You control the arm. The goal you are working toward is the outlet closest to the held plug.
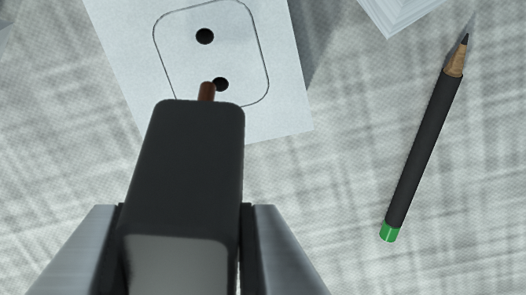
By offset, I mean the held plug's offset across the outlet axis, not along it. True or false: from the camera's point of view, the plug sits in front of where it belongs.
True

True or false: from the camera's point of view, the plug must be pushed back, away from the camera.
True

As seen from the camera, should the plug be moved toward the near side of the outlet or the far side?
far

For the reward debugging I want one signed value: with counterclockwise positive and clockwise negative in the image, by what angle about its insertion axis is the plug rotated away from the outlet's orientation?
-15°

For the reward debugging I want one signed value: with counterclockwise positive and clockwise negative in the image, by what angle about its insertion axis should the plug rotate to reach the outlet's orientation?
15°

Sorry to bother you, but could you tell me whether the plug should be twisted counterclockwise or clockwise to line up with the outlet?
Counterclockwise

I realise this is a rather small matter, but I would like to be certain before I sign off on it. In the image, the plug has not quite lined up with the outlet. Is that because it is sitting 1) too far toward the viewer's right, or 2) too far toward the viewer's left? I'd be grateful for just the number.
2

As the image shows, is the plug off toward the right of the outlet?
No

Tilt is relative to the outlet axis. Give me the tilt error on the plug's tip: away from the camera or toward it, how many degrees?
Toward the camera, 4°

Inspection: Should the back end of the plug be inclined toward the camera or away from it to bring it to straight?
The back end should be inclined 4° toward the camera.

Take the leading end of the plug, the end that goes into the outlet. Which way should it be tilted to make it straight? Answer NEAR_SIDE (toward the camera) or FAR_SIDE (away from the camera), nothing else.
FAR_SIDE

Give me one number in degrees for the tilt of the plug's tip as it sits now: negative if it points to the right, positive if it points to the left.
-5°

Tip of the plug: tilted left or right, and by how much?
Right by 5°
